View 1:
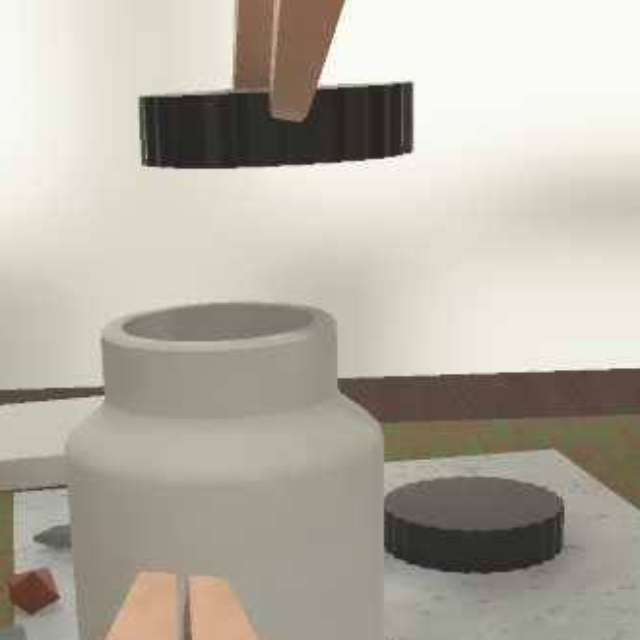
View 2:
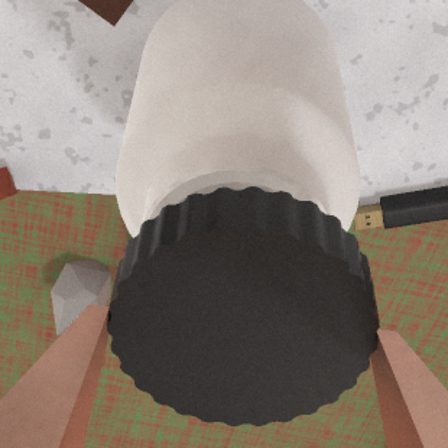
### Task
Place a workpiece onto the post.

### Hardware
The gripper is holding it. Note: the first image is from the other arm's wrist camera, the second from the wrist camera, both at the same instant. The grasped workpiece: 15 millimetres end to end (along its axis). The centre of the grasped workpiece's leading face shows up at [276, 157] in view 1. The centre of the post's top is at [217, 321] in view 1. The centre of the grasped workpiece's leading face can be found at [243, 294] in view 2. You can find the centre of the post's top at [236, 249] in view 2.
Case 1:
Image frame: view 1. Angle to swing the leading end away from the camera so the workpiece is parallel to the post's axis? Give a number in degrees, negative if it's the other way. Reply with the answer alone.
+1
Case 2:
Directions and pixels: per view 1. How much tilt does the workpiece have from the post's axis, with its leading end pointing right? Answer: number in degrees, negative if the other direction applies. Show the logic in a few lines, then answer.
Leading end at [276, 157]
10 mm back along its center line: [275, 110]
If it were straight, that would be at [274, 110]
The difference has a component of 0.3 px right
At about 4.6 px/mm, that's 0.3 / 4.6 = 0.1 mm
Its tail end leans asin(0.1 / 10) = 1° that way, so its leading end points left
Final answer: -1
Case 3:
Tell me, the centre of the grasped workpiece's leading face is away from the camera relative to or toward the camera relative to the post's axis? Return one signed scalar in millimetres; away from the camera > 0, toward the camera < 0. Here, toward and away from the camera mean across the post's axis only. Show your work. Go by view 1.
View 1: leading end at [276, 157], post at [217, 321]
View 2: leading end at [243, 294], post at [236, 249]
Let g be the gap along the axis, d the offset away from view 1's camera, and s the offset to the right in view 1
s ≈ 14.3 mm
In view 1 it looks 35.2 mm out along the axis: 0.98 g + 0.18 d = 35.2
In view 2 it looks 1.8 mm across the axis (right is positive): -0.98 d + 0.2 s = 1.8
Solving: g = 35.7 mm, d = 1.1 mm
Final answer: +1.1
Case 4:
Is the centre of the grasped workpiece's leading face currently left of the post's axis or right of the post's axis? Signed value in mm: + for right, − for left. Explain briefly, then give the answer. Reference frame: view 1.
Leading end at [276, 157], post at [217, 321]
Gap along the axis ≈ 35.7 mm
Pushed straight on, it lands at [280, 318]
Its miss has a component of 62.8 px right
Scale that way ≈ 4.39 px/mm
Offset = 62.8 / 4.39 = 14.3 mm
Final answer: +14.3
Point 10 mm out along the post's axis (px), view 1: [215, 278]
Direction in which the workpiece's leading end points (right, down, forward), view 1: [0.05, 0.95, 0.30]
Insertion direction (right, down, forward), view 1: [0.06, 0.95, 0.31]
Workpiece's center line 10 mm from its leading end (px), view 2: [242, 323]
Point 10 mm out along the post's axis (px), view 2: [236, 272]
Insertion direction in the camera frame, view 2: [0.03, -0.65, 0.76]
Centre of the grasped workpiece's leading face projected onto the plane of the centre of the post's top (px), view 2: [243, 207]
